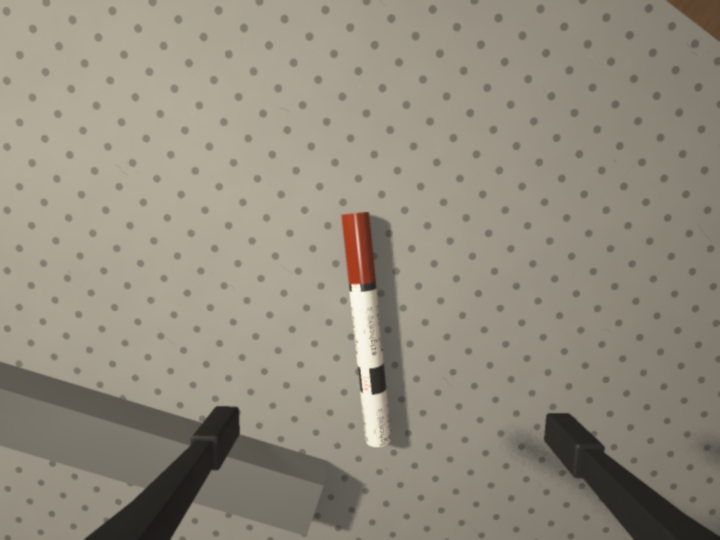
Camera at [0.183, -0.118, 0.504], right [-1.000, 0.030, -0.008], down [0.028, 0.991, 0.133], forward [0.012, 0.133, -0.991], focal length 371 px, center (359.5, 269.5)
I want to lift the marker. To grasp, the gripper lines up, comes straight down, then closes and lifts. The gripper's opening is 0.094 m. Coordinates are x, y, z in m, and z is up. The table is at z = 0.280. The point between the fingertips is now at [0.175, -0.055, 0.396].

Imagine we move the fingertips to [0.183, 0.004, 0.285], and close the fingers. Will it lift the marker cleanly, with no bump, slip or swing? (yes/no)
yes

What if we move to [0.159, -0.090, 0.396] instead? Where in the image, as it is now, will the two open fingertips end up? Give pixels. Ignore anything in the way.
[286, 308] and [604, 314]

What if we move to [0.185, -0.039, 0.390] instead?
[221, 459] and [505, 465]

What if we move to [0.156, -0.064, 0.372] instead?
[310, 362] and [565, 367]

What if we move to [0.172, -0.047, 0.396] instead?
[251, 445] and [552, 451]
